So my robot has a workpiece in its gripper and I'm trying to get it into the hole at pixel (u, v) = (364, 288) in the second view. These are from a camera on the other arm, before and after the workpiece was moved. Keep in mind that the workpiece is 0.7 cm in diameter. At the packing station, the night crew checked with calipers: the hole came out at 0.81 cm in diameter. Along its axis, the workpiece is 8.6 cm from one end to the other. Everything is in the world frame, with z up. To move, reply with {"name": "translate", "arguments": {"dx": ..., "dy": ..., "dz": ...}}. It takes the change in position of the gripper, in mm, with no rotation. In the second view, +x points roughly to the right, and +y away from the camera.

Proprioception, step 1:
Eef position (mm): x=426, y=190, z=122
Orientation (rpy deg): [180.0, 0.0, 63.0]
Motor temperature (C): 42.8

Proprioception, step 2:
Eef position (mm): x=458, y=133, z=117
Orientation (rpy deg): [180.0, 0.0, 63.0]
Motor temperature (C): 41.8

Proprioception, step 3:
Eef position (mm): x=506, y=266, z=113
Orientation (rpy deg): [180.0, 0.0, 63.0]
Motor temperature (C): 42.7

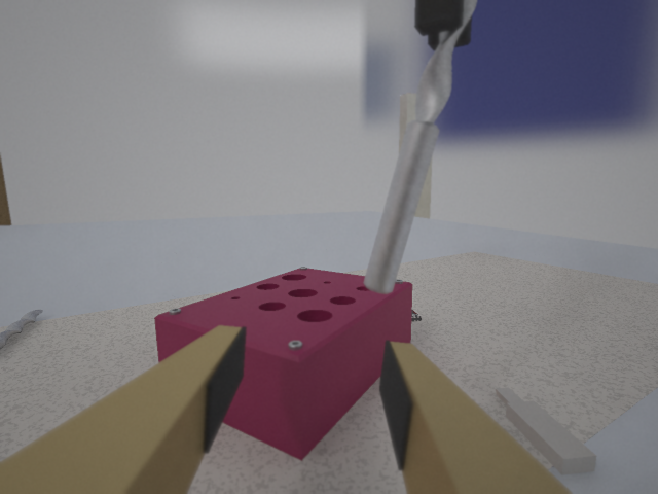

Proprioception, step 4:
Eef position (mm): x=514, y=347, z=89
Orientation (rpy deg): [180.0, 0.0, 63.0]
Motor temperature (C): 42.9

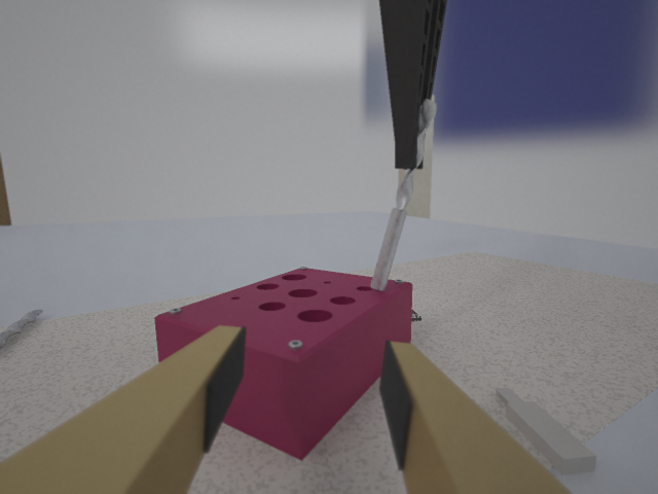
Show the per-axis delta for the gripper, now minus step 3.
x=8, y=81, z=-24
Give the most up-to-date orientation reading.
[180.0, 0.0, 63.0]
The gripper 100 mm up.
{"name": "translate", "arguments": {"dx": 0, "dy": 0, "dz": 100}}
